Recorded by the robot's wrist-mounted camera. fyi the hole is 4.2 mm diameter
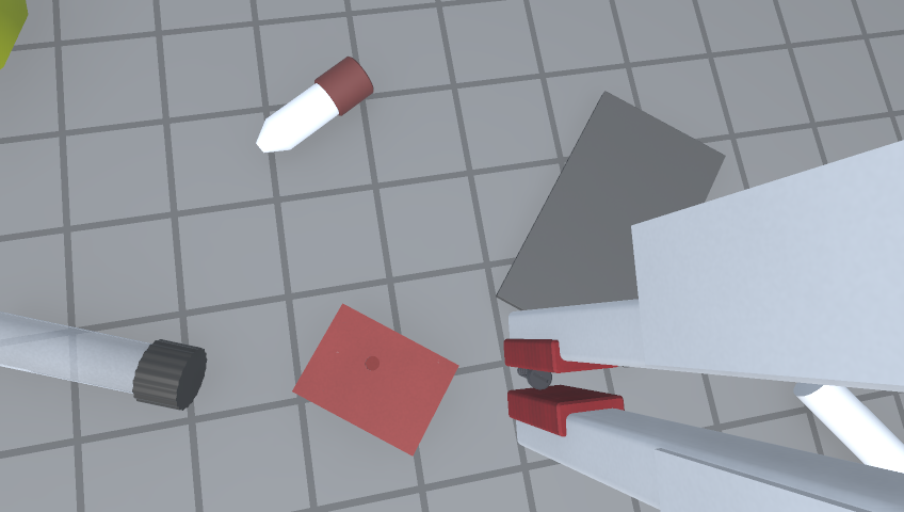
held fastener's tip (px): [522, 370]
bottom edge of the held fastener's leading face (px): [522, 376]
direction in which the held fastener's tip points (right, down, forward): [-0.10, 0.13, 0.99]
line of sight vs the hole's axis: 4°

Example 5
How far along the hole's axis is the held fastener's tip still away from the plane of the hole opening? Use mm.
Hard to tell from nearly end-on: probably 10 to 28 mm. A look from the side would settle it.
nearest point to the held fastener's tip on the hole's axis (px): [367, 363]
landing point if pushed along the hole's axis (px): [511, 370]
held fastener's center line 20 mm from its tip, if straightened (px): [538, 371]

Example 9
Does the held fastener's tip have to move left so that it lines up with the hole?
yes

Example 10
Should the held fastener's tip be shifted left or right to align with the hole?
left

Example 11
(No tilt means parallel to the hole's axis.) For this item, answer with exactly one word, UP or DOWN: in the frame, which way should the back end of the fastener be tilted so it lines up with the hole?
UP

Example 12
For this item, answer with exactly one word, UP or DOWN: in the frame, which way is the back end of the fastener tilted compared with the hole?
DOWN

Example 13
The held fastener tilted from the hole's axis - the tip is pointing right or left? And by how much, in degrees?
left, 1°

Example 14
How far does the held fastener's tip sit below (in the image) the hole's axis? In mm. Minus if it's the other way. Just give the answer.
+2.0

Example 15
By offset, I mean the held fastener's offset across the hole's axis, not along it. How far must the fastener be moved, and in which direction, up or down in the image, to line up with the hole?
2.0 mm up
